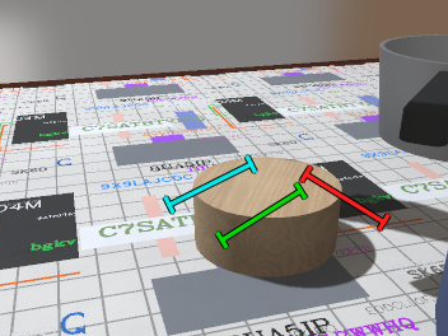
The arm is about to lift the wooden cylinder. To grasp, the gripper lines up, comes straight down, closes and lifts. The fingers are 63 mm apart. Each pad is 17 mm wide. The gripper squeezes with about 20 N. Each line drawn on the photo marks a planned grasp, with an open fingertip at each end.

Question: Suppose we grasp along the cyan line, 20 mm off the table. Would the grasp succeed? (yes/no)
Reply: no
